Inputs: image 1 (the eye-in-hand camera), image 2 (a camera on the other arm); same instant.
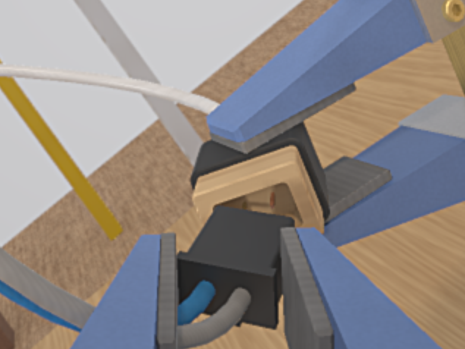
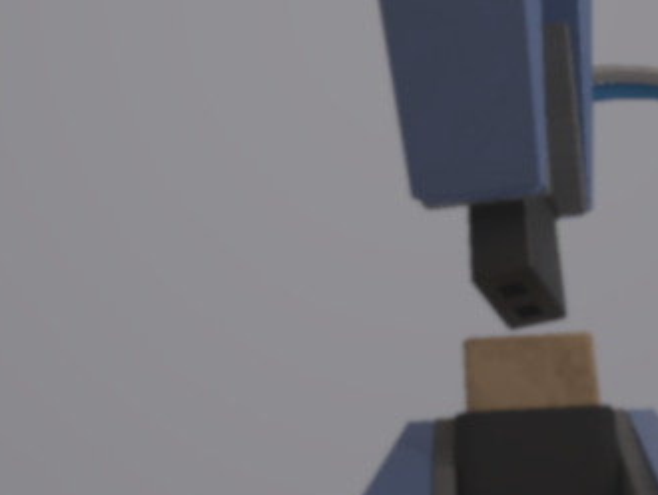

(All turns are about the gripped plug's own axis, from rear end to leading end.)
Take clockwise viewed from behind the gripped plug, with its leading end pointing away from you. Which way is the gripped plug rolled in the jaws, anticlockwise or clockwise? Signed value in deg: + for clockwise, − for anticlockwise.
-2
